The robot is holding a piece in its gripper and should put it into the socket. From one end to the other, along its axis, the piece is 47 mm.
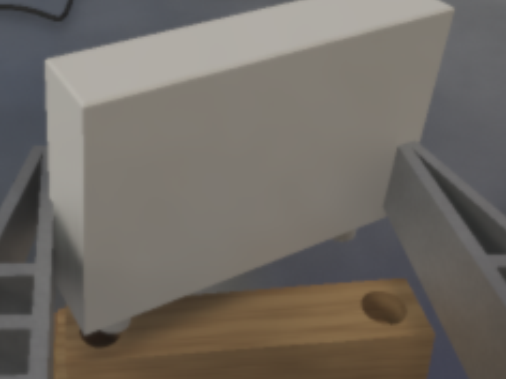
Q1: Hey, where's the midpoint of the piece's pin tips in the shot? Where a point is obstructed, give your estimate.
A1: [232, 273]

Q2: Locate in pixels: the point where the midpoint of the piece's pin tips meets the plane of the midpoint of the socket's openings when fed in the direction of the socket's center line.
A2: [232, 281]

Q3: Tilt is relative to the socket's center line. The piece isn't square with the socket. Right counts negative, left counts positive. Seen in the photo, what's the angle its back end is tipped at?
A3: -5°

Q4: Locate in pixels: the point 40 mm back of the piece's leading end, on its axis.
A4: [257, 75]

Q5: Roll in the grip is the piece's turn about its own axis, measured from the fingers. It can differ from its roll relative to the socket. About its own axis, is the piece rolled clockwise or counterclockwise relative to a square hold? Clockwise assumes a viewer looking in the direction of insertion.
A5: Counterclockwise

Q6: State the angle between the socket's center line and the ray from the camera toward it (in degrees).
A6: 41°

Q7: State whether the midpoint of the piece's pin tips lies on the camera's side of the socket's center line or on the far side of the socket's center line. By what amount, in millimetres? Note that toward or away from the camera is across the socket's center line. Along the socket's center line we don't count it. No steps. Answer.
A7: Far side, 7.8 mm

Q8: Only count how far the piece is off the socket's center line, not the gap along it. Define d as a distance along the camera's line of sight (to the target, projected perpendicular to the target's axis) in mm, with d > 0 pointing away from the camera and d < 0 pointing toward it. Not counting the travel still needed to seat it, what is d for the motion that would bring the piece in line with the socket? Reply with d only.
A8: -7.8

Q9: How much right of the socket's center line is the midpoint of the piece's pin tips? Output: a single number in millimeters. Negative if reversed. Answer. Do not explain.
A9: -1.6

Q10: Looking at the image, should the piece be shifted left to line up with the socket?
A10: No

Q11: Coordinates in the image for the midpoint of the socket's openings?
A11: [241, 318]

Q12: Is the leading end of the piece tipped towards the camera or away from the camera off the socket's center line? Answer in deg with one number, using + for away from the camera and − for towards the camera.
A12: 1

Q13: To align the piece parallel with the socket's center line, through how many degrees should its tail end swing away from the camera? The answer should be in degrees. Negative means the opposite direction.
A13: 1

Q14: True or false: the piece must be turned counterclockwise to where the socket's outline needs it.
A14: False

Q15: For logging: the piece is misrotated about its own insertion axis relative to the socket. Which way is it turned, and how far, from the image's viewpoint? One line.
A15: counterclockwise 24 degrees
